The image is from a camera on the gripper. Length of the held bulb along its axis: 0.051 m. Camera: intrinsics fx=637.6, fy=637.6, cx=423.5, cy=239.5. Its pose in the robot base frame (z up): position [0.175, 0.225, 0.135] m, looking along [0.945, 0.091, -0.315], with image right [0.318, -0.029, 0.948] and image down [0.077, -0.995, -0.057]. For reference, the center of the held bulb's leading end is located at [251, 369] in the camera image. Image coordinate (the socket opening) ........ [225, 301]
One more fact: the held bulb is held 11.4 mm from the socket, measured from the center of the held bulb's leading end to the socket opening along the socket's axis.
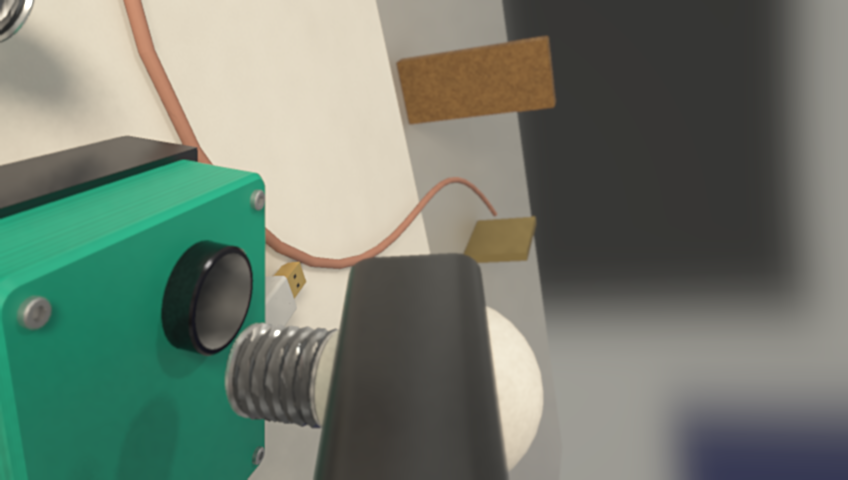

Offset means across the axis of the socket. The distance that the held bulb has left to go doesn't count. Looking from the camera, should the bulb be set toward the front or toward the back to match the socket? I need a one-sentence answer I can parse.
It should be set toward the back.

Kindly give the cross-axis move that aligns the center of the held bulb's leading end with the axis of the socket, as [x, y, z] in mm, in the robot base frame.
[6.5, 9.6, 1.6]

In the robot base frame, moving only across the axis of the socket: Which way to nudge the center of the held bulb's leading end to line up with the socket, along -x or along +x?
+x

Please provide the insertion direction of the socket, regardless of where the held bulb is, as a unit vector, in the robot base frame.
[-0.10, 0.23, -0.97]

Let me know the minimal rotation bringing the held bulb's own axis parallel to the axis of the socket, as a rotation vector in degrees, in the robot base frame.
[8, 5, 0]

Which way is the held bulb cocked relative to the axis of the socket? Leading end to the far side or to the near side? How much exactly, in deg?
7 degrees to the far side

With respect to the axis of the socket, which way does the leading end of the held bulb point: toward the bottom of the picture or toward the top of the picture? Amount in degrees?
7 degrees down

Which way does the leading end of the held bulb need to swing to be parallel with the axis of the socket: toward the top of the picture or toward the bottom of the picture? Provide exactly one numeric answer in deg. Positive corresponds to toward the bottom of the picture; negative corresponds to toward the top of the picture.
-7

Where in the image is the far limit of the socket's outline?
[246, 308]

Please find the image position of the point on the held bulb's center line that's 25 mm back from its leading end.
[382, 384]

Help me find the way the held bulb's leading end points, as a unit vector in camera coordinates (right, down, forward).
[-0.95, -0.04, 0.31]

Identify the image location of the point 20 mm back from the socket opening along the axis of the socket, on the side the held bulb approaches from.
[320, 323]

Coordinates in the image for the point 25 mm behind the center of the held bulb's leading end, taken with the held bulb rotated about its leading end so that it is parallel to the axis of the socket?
[384, 403]

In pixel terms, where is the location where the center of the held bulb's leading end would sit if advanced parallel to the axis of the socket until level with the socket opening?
[195, 355]
